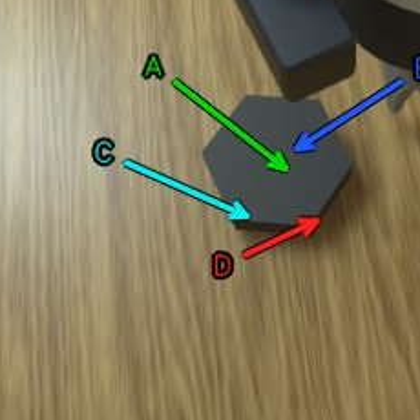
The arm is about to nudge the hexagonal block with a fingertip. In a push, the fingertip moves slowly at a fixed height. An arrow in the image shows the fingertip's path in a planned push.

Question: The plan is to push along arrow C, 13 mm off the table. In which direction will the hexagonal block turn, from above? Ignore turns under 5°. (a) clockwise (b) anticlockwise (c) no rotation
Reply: b
